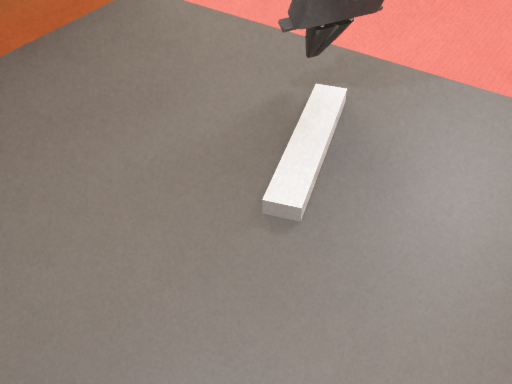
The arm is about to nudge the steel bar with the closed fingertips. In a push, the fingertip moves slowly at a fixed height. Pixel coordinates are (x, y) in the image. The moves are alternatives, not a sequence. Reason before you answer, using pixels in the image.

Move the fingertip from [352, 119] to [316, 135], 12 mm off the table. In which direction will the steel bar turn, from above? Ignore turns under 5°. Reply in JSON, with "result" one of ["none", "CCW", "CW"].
Center of mass: [309, 144]
Looking along the push, its line passes 5 mm right of the center of mass.
Pushing on the right turns it counterclockwise.
Answer: {"result": "CCW"}

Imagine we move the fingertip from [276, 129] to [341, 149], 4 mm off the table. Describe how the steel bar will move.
Center of mass: [309, 144]
Looking along the push, its line passes 12 mm left of the center of mass.
Pushing on the left turns it clockwise.
Answer: It slides, and turns clockwise by about 35° (seen from above).

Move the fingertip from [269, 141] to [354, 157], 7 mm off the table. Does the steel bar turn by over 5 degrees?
Center of mass: [309, 144]
Looking along the push, its line passes 5 mm right of the center of mass.
Pushing on the right turns it counterclockwise.
Answer: Yes

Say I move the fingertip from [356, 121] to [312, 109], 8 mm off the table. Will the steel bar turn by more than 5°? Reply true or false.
Center of mass: [309, 144]
Looking along the push, its line passes 59 mm right of the center of mass.
Pushing on the right turns it counterclockwise.
Answer: true

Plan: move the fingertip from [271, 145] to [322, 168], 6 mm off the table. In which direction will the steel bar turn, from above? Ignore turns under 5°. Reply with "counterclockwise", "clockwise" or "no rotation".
Center of mass: [309, 144]
Looking along the push, its line passes 22 mm right of the center of mass.
Pushing on the right turns it counterclockwise.
Answer: counterclockwise

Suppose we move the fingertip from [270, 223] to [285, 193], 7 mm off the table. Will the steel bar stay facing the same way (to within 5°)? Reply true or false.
Center of mass: [309, 144]
Looking along the push, its line passes 1 mm right of the center of mass.
That leaves almost no lever to turn it.
Answer: true

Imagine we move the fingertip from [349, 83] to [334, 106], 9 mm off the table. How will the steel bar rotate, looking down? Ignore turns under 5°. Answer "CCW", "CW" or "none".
Center of mass: [309, 144]
The line of the push goes through the center of mass.
That leaves almost no lever to turn it.
Answer: none

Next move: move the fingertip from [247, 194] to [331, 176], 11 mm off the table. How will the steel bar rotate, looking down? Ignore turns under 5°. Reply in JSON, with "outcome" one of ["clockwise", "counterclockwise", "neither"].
Center of mass: [309, 144]
Looking along the push, its line passes 56 mm right of the center of mass.
Pushing on the right turns it counterclockwise.
Answer: {"outcome": "counterclockwise"}
